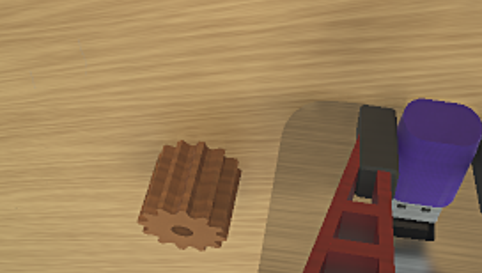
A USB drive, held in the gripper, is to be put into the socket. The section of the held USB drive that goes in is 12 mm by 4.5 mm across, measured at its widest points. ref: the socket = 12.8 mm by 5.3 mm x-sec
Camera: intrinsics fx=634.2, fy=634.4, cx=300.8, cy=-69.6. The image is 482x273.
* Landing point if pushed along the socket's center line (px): (405, 230)
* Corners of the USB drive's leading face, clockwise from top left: (382, 196), (435, 203), (435, 223), (382, 215)
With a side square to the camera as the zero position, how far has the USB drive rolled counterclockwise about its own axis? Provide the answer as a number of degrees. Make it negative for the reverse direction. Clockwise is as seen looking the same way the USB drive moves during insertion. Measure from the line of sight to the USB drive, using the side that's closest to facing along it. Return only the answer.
20
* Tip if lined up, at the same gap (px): (411, 206)
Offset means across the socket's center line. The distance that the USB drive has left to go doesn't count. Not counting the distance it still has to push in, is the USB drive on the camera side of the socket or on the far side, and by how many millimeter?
On the camera side, 1 mm.
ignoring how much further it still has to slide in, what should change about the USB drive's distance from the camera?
make it farther
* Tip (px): (409, 209)
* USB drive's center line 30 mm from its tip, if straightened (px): (421, 138)
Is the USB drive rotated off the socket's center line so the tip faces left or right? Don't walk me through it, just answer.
Left
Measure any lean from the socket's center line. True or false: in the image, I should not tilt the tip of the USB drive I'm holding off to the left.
True
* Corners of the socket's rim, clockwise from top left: (381, 213), (434, 219), (435, 241), (380, 235)
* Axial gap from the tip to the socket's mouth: 10 mm
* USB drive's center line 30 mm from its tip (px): (435, 140)
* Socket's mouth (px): (407, 227)
